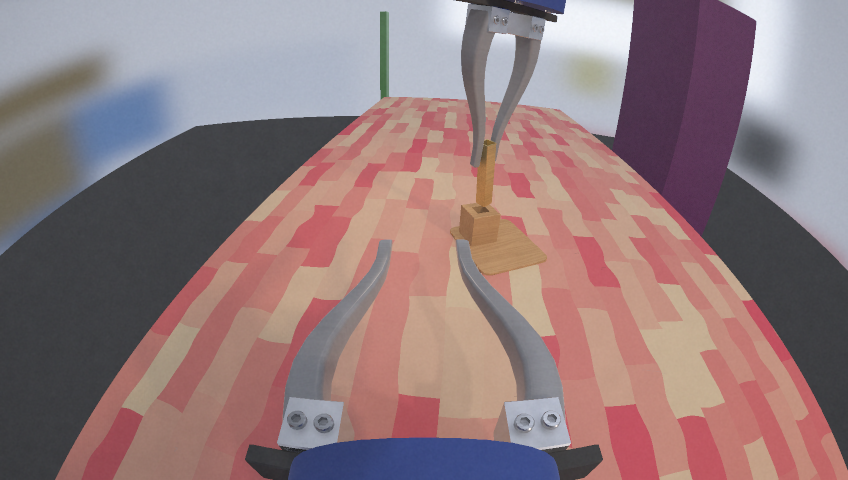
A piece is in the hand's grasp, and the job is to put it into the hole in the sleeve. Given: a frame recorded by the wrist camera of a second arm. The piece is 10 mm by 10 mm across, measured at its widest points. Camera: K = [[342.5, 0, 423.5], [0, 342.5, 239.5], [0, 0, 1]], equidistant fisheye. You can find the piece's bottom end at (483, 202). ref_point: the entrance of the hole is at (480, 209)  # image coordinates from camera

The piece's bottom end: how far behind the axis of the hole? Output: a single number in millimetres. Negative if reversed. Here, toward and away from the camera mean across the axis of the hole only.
-2.5
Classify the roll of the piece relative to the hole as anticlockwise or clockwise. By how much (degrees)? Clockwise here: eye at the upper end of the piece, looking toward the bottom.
Unclear from this view: somewhere between 12° anticlockwise and 52° anticlockwise. I'd look again from closer, or from another side.
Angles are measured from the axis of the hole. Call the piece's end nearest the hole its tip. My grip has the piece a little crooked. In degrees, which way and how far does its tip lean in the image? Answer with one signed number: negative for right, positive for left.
-2°
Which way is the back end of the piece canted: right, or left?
It's canted left.
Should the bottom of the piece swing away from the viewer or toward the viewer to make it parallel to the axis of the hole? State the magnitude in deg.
8° toward
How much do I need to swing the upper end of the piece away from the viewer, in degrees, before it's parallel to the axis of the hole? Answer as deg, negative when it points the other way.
+8
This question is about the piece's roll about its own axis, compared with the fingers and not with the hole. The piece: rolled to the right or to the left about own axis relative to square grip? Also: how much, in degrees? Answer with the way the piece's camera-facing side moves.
Hard to tell from this view: somewhere between 24° left and 16° right. I'd look again from closer, or from another side.
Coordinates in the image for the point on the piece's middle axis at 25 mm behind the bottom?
(485, 176)
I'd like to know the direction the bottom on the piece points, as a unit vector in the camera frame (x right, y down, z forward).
[0.04, 0.76, 0.64]
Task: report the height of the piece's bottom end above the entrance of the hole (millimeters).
8.0
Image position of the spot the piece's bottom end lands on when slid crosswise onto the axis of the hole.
(481, 201)
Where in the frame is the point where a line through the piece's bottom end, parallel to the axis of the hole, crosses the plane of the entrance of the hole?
(482, 210)
